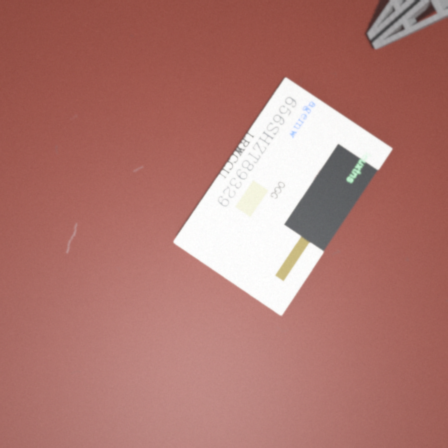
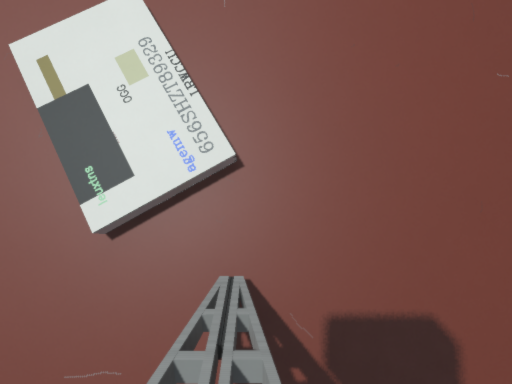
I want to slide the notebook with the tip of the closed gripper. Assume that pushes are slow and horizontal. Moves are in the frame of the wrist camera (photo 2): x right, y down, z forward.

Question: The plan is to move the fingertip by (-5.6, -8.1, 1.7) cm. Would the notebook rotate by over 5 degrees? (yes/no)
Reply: no

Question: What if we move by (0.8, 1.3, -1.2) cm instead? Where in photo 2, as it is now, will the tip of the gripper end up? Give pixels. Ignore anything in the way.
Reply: (245, 319)
